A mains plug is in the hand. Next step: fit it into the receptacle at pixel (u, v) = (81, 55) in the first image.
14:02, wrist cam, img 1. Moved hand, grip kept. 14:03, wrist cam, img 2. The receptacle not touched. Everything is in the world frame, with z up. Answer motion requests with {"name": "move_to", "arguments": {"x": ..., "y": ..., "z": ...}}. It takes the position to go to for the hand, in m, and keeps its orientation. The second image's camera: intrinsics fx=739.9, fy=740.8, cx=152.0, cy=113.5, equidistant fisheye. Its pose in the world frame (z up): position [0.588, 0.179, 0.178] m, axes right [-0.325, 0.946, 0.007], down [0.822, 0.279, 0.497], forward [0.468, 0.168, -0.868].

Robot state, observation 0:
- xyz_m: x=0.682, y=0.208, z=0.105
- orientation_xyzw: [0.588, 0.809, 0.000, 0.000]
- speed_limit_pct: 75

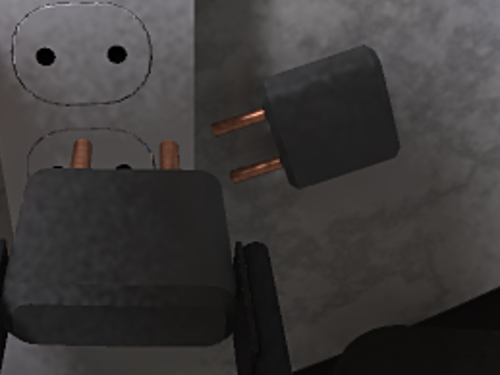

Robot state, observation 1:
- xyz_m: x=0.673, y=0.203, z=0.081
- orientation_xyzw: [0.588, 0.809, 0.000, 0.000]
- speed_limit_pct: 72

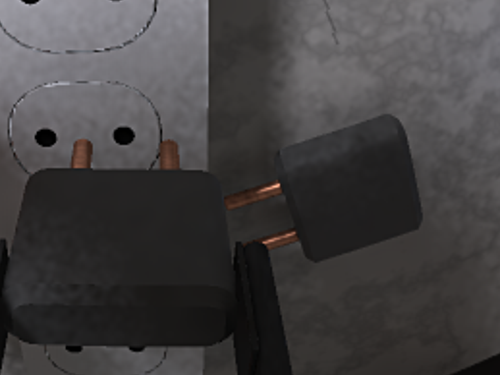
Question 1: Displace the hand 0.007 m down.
{"name": "move_to", "arguments": {"x": 0.673, "y": 0.203, "z": 0.074}}

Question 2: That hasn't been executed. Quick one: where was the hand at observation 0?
x=0.682, y=0.208, z=0.105

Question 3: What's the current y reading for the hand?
0.203 m
